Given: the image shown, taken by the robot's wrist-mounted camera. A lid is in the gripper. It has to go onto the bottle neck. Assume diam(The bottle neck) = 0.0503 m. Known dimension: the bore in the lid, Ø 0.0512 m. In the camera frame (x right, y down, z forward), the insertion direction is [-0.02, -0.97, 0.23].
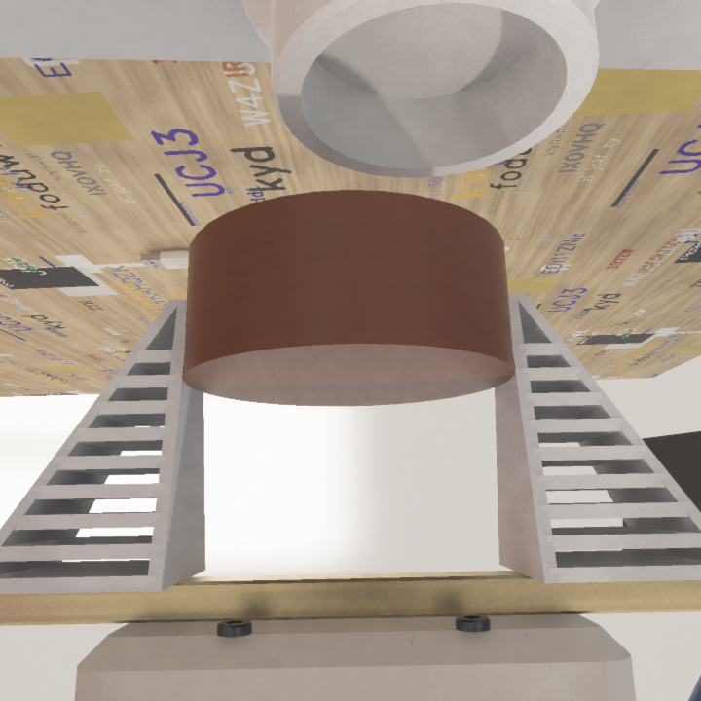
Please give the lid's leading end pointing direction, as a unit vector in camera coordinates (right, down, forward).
[-0.02, -0.97, 0.23]
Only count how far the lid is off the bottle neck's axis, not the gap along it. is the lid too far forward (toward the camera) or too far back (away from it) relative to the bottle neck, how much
too far back, 17.3 mm
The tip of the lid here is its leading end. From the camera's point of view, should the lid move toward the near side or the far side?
Toward the near side.
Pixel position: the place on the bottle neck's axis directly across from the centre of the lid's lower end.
(436, 216)
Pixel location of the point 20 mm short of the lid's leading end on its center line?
(349, 371)
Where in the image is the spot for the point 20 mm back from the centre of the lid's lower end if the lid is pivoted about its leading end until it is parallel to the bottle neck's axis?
(349, 371)
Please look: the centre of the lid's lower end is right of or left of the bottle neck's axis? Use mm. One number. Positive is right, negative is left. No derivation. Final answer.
-15.0
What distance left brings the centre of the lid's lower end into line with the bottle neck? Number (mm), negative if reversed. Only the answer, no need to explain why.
-15.0
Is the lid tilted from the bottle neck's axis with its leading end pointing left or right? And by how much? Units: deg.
0°
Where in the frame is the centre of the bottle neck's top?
(430, 102)
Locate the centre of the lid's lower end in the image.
(346, 262)
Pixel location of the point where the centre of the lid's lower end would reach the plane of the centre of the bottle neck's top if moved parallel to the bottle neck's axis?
(345, 163)
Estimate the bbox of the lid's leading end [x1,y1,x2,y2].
[189, 188, 504, 308]
